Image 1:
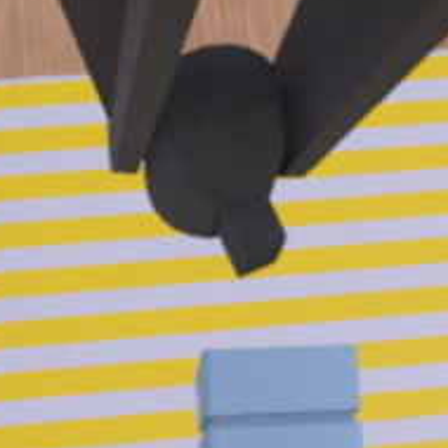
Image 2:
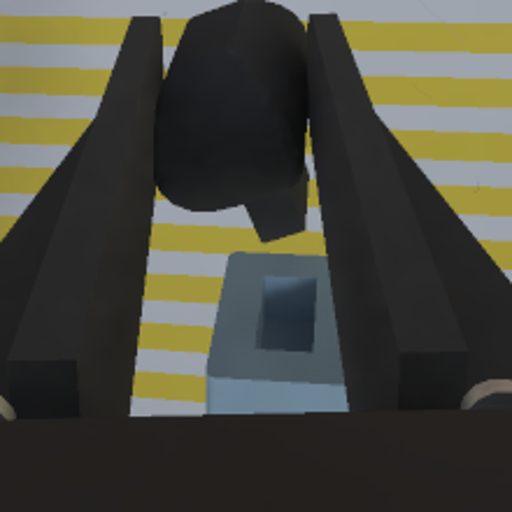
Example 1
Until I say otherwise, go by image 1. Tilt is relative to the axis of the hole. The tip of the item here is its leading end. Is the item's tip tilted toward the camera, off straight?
No.
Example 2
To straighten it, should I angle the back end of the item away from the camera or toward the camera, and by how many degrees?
Away from the camera, 3 degrees
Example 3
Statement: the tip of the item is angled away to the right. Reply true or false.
true
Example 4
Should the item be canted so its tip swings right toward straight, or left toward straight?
Left
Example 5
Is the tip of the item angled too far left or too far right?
Too far right
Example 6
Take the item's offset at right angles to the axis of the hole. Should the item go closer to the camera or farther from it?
Closer
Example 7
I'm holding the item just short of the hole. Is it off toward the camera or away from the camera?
It's off away from the camera.
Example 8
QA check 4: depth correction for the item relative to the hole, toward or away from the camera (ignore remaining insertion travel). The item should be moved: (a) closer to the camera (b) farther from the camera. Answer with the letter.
a
